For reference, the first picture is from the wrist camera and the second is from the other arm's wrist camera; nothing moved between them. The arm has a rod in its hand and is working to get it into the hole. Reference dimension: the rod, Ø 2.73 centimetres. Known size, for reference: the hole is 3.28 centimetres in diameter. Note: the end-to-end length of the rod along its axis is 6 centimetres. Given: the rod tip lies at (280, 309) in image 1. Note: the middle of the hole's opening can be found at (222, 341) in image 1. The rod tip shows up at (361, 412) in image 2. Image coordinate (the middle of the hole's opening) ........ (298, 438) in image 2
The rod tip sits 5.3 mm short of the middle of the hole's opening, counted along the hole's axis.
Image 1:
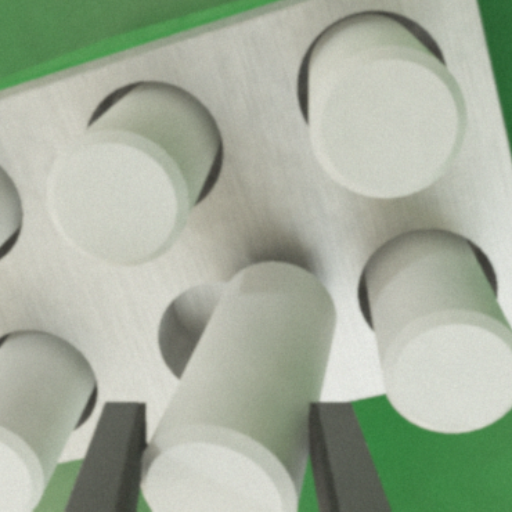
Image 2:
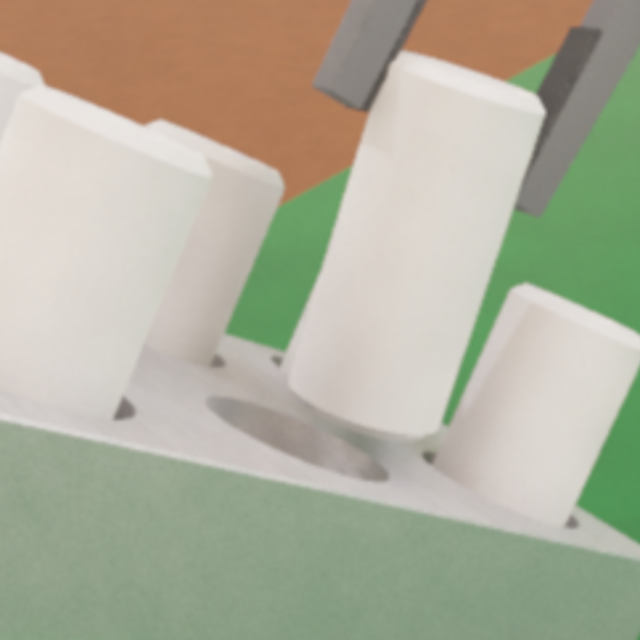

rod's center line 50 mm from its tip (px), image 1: (228, 456)
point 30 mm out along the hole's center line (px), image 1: (206, 412)
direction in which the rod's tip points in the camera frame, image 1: [0.25, -0.38, 0.89]
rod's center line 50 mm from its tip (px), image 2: (450, 135)
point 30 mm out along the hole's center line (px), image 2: (371, 269)
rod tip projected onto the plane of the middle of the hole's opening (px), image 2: (349, 440)
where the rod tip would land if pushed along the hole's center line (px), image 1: (280, 298)
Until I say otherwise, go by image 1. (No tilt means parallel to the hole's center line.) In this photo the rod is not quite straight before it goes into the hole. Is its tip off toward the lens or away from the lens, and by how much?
Toward the lens, 5°
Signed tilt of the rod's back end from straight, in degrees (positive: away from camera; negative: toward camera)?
+5°
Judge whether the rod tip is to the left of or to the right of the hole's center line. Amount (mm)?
right, 12.8 mm
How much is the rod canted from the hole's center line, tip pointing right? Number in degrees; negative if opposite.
8
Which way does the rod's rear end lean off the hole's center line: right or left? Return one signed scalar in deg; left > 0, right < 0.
8
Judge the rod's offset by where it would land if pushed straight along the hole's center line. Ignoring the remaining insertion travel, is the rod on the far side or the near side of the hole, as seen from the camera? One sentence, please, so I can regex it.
It is on the near side.
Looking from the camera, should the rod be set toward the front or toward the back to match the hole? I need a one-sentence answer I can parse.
It should be set toward the back.
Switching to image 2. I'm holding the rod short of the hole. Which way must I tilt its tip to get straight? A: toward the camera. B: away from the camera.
A
